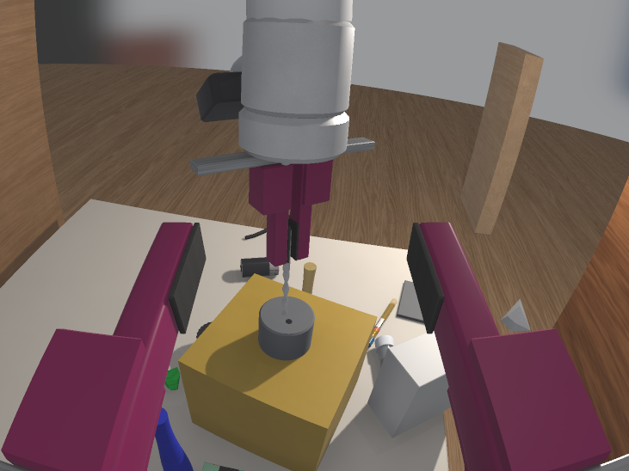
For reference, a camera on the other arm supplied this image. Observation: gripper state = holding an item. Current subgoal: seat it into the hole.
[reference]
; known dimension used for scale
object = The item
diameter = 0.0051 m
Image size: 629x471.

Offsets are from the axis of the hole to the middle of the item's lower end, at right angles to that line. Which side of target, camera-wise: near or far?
Near.
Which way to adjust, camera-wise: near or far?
Far.
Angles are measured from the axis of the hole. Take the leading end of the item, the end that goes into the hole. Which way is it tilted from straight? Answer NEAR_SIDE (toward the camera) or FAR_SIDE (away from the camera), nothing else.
NEAR_SIDE
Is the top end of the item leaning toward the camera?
No
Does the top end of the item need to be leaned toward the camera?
Yes
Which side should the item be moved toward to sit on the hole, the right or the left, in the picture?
right
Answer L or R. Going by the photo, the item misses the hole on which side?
L
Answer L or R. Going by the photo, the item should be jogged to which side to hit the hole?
R
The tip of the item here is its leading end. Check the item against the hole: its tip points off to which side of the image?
Right
